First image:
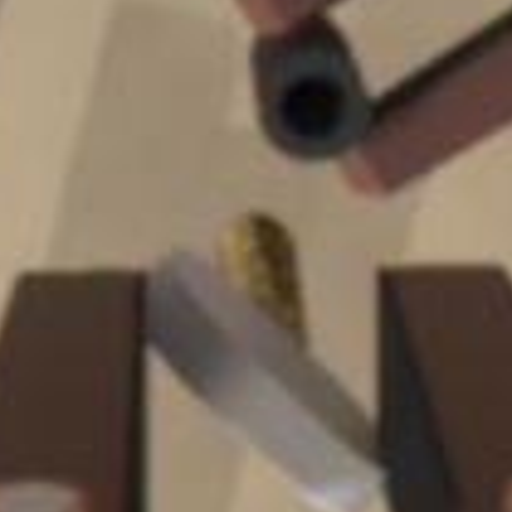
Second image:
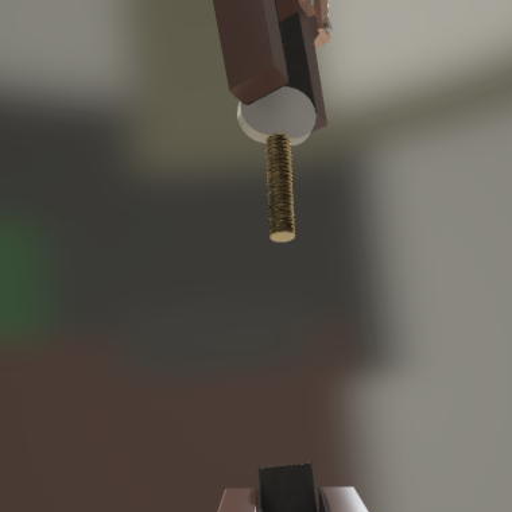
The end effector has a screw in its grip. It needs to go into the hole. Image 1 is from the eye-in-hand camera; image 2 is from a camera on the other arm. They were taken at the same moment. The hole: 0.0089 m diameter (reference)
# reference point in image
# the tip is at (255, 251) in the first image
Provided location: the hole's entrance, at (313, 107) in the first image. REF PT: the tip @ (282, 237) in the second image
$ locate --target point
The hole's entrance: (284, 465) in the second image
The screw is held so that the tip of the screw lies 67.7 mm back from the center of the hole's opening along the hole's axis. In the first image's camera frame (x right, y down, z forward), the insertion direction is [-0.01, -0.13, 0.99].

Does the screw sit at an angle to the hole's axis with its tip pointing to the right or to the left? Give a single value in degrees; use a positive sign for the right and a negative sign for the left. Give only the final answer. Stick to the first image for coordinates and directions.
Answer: 1
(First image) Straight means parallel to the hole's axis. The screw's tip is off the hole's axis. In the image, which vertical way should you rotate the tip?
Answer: Up
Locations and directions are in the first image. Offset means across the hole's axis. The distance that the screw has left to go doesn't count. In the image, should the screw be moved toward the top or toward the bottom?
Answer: Bottom
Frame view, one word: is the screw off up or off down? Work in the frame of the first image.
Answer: up
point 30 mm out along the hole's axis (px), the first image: (329, 168)
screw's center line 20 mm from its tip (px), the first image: (258, 309)
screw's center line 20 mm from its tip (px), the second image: (279, 175)
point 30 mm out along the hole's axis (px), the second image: (273, 357)
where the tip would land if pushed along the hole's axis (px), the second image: (307, 463)
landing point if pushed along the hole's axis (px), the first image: (238, 92)
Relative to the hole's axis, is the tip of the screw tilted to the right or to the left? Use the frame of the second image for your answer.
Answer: left
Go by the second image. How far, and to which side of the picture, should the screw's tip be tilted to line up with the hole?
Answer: 3° to the right
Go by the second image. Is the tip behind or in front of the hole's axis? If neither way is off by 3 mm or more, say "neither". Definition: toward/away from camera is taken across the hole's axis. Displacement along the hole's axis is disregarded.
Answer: behind
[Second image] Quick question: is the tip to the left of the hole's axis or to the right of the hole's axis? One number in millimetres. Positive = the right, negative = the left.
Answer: 6.3
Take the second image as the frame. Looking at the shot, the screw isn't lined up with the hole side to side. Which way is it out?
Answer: Right
